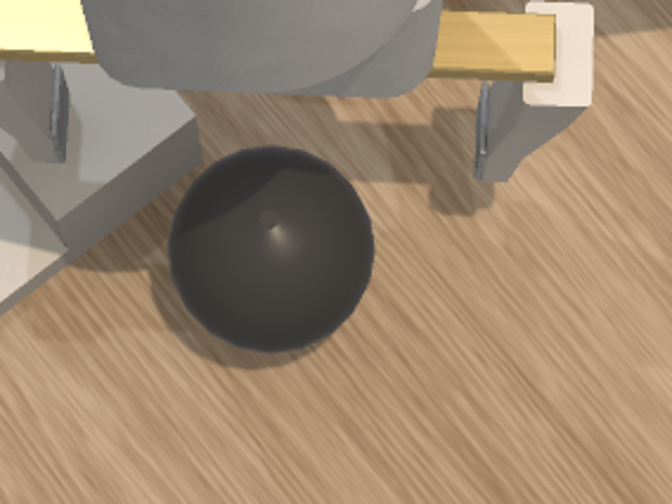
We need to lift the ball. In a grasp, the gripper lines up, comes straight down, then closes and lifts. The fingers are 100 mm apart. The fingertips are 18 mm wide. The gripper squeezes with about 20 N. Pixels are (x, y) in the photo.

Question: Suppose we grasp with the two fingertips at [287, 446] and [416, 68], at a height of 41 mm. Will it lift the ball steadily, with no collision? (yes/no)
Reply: no
